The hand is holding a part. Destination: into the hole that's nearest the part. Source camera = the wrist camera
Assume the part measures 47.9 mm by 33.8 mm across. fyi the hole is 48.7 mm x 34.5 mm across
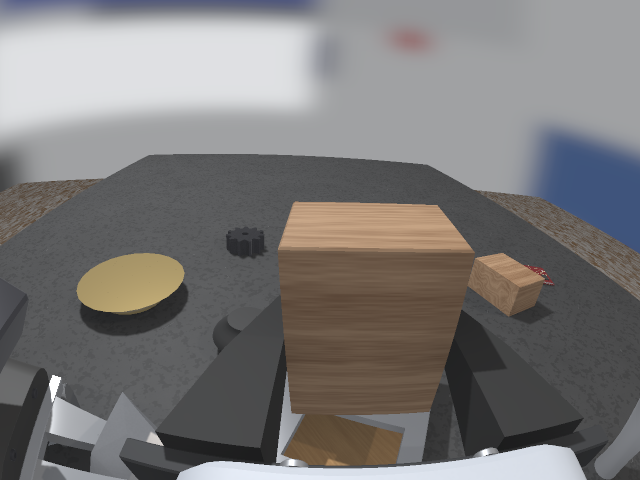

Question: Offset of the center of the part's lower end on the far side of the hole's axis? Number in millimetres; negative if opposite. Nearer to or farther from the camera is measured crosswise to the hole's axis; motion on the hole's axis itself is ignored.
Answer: 3.6

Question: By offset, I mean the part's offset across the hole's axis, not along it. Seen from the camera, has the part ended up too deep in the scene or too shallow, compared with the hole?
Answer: Too deep

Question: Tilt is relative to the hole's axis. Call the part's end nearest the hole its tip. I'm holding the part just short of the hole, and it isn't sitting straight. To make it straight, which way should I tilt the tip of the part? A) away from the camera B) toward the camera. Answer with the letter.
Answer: B

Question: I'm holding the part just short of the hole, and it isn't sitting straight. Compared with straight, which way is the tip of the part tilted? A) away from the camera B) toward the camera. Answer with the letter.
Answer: A

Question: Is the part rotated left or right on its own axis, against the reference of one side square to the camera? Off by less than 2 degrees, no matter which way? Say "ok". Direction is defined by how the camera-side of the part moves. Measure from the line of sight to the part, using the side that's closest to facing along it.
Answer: Right

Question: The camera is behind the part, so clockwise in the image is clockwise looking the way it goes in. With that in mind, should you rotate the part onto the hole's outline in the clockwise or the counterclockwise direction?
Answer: Rotate it in the clockwise direction.

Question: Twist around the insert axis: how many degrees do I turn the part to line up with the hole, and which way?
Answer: 18°, clockwise

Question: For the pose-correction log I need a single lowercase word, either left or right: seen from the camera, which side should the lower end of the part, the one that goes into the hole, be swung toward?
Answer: left
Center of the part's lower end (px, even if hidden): x=359, y=380
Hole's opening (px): x=346, y=442
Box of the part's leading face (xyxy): [293, 350, 426, 413]
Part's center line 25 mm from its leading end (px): x=364, y=331
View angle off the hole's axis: 33 degrees
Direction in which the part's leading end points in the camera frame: [-0.01, 0.90, 0.43]
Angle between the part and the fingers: 90 degrees
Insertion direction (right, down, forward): [-0.08, 0.91, 0.40]
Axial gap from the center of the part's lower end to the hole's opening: 39.4 mm
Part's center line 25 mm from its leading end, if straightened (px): x=368, y=330
